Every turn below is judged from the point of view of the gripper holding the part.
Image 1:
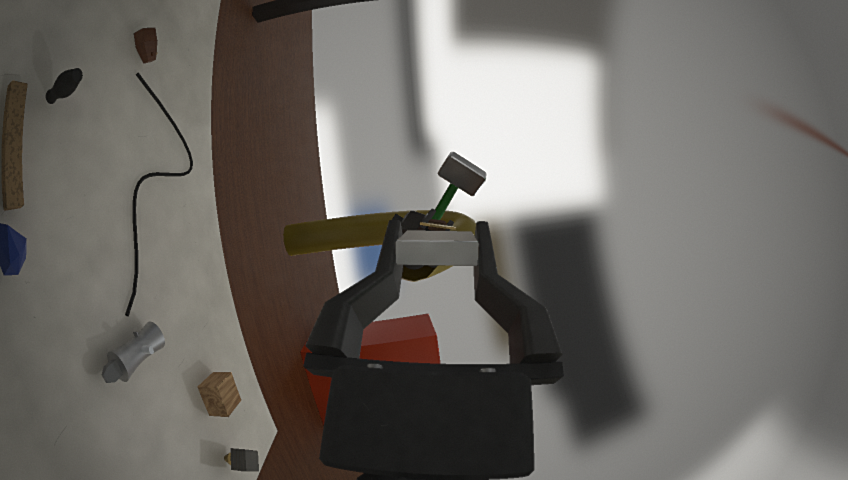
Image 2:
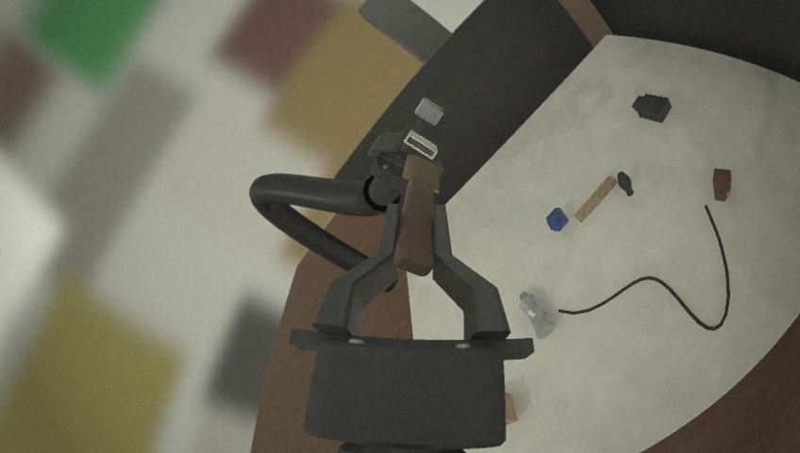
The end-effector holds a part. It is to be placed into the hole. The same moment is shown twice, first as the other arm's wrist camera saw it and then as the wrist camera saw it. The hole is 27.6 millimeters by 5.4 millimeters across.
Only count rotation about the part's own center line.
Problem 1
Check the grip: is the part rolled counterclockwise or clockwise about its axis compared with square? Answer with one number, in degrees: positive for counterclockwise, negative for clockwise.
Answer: -25
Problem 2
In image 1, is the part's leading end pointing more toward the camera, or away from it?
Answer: toward
